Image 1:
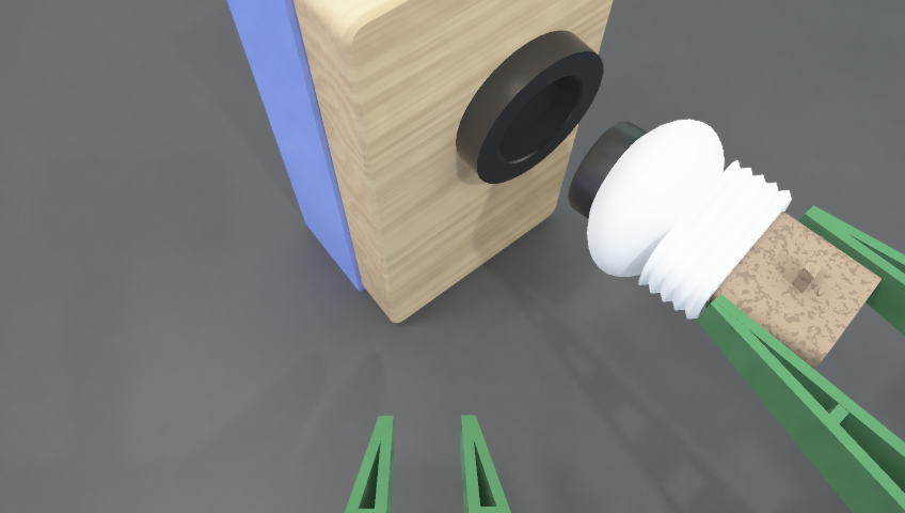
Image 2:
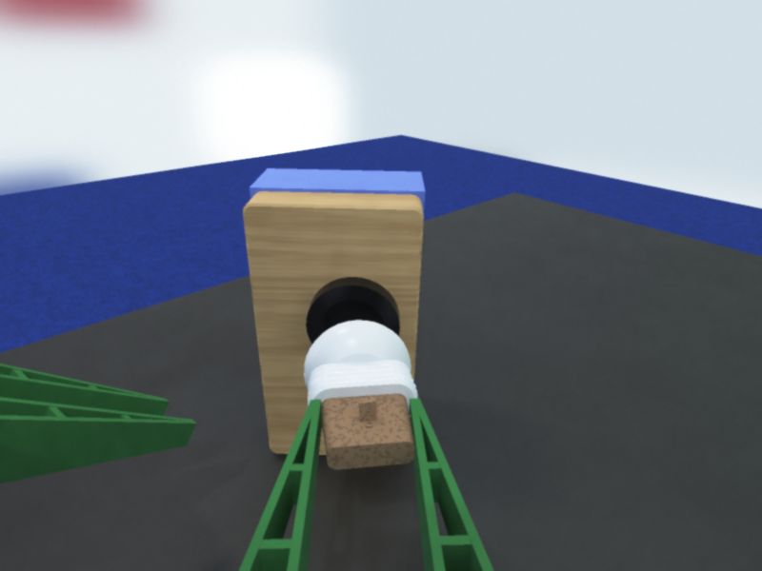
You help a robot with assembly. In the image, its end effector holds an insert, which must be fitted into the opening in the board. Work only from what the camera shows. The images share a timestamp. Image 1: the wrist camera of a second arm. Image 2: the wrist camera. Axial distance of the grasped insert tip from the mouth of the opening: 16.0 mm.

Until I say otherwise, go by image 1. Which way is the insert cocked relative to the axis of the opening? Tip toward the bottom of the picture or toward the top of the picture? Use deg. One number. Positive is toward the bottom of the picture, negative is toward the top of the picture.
10
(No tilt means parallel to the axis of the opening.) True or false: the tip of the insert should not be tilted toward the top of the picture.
False
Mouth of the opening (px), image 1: (541,121)
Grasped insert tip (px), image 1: (598,164)
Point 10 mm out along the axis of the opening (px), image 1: (572,151)
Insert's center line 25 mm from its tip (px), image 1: (700,229)
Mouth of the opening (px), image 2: (352,327)
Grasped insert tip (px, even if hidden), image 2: (354,349)
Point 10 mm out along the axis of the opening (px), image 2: (350,341)
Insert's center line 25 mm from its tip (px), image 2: (360,388)
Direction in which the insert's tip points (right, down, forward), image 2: [-0.13, -0.36, 0.92]
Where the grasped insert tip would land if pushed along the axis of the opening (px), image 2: (357,326)
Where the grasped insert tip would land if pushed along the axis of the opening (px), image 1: (547,115)
